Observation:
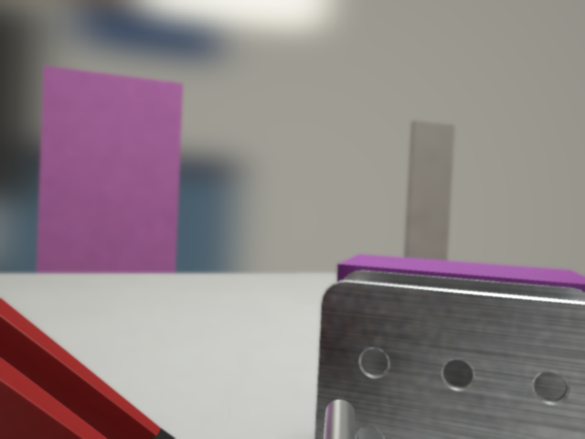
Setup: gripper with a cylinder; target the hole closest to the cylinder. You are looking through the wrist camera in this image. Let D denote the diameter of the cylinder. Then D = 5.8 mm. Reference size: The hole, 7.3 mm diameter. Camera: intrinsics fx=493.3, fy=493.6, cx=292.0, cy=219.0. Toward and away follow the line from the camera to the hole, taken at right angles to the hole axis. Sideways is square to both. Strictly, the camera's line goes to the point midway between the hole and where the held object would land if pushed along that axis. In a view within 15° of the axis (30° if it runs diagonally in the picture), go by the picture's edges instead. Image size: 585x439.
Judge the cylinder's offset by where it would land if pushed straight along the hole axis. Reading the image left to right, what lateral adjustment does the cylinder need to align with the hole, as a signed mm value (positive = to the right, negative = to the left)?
+1.7 mm

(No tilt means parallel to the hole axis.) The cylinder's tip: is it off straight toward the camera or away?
Toward, by 4°.

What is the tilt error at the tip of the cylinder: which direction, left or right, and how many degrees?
Left, 14°

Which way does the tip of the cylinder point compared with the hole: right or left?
Left

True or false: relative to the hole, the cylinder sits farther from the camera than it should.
True
